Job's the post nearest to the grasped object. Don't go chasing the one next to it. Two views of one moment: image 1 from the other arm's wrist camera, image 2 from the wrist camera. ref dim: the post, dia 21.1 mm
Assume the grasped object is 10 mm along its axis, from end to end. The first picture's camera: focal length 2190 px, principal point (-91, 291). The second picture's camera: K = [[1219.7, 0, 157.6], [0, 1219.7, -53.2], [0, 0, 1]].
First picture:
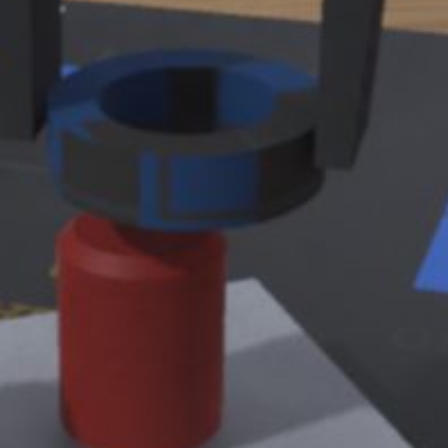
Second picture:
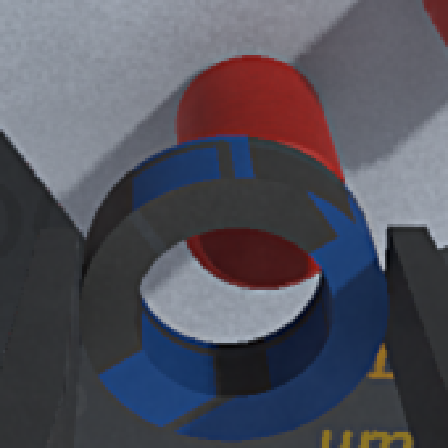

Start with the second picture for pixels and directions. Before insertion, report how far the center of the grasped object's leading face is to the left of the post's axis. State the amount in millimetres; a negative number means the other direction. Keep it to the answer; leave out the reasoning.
5.4
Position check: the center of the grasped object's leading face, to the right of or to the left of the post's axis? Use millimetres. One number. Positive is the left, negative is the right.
5.4
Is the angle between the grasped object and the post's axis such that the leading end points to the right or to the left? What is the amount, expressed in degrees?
0°
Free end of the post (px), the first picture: (141, 226)
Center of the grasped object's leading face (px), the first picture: (185, 172)
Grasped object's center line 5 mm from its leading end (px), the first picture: (186, 134)
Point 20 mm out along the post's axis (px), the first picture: (142, 76)
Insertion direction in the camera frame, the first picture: [0.04, 0.89, 0.46]
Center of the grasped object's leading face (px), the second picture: (228, 264)
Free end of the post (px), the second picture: (268, 226)
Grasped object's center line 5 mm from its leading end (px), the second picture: (231, 289)
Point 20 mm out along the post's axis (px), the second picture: (286, 328)
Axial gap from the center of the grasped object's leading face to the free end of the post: 7.8 mm
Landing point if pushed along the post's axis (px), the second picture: (223, 227)
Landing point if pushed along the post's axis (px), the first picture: (185, 230)
